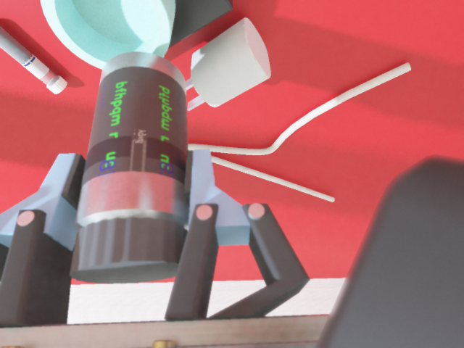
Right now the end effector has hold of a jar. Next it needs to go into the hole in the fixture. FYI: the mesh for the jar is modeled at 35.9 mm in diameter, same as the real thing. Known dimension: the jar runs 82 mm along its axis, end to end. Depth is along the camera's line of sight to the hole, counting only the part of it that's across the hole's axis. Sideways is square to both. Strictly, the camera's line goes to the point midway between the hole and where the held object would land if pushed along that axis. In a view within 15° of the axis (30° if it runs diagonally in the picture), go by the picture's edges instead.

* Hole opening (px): (109,23)
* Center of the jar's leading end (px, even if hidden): (145,82)
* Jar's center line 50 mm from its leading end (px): (139,180)
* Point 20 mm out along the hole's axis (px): (97,53)
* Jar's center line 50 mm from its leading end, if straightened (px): (124,175)
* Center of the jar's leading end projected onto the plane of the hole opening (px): (148,71)
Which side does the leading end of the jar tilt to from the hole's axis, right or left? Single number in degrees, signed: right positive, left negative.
-6
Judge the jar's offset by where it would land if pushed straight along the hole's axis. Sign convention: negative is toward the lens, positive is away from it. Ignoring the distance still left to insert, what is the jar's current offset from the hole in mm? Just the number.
14.6
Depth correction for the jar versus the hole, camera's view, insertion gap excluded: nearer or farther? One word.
nearer
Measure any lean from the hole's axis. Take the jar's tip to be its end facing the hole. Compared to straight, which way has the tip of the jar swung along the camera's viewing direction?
Toward the camera
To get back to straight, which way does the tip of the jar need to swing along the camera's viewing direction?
Away from the camera
